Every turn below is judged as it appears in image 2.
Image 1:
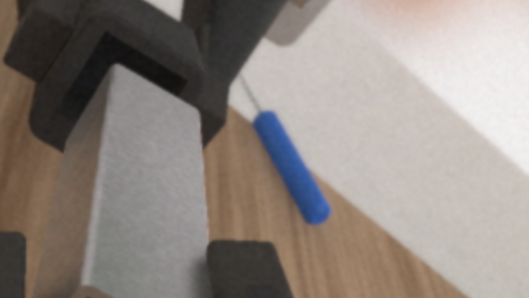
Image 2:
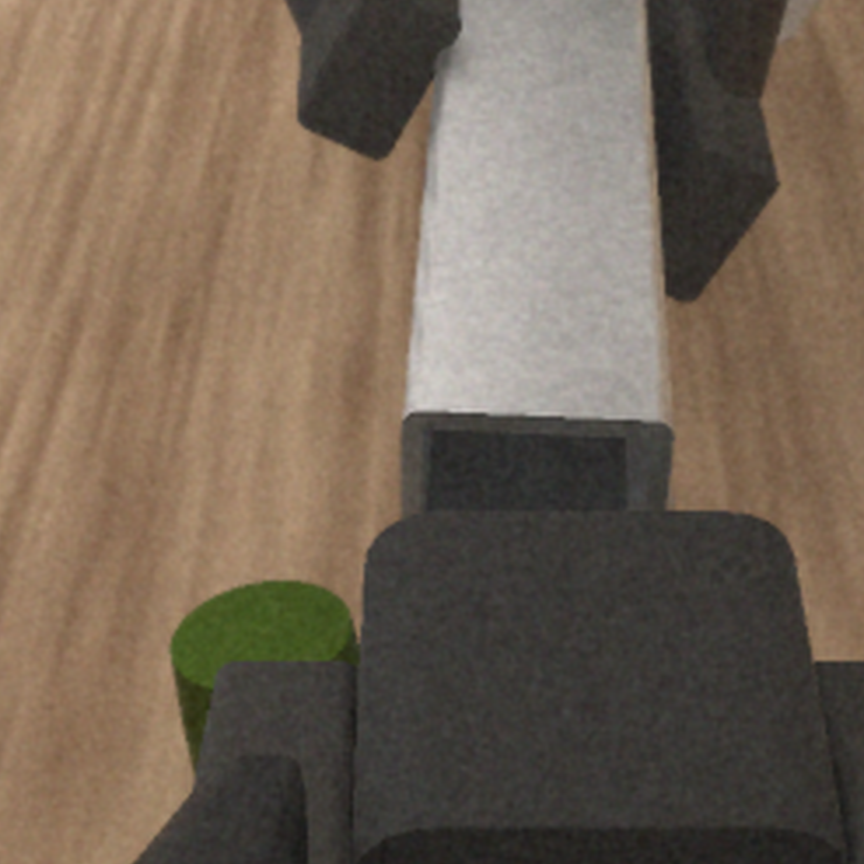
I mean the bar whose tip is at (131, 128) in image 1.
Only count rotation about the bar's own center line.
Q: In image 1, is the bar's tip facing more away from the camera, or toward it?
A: away
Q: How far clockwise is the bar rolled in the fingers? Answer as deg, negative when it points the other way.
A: -27
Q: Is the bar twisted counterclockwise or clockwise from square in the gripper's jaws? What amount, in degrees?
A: 27 degrees counterclockwise
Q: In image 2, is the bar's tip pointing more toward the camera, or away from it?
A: toward
